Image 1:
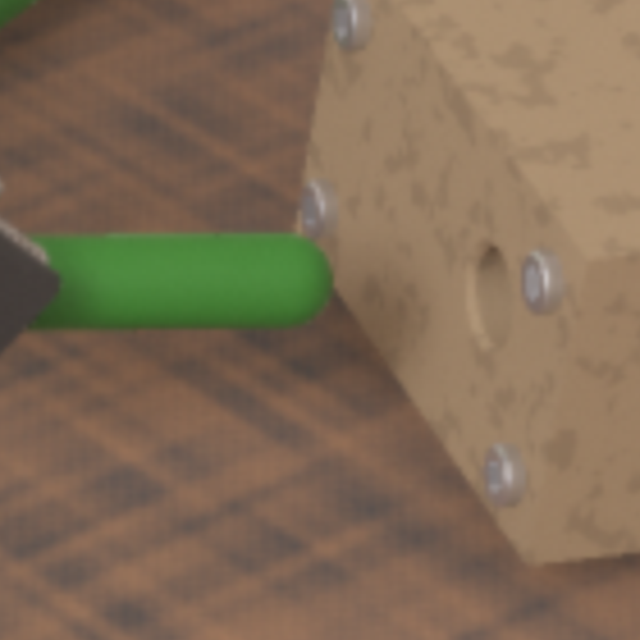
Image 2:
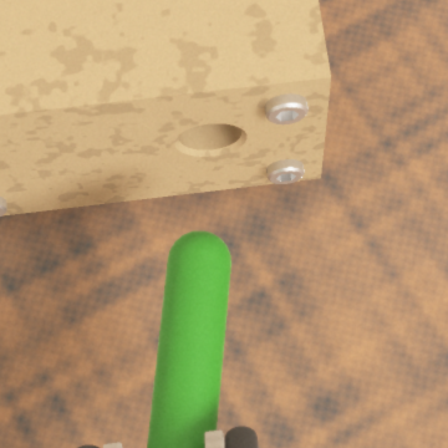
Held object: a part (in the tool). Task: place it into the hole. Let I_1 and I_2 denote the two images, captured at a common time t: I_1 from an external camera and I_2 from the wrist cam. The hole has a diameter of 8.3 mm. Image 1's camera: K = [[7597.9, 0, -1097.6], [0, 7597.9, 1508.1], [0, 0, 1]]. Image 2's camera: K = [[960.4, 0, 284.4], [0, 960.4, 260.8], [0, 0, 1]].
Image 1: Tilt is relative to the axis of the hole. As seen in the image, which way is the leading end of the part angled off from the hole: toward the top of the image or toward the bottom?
bottom

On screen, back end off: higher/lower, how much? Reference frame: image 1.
Higher, 6°

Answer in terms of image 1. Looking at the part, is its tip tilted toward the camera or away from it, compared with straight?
toward

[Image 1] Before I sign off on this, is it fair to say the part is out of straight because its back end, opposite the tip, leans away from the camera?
Yes

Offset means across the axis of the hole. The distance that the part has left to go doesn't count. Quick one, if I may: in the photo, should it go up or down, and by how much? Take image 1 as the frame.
Down, 3 mm

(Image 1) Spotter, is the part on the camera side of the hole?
No

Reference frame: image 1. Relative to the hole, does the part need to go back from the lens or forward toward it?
Forward toward the lens, 1 mm.

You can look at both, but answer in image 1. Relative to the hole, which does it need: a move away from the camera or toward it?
toward
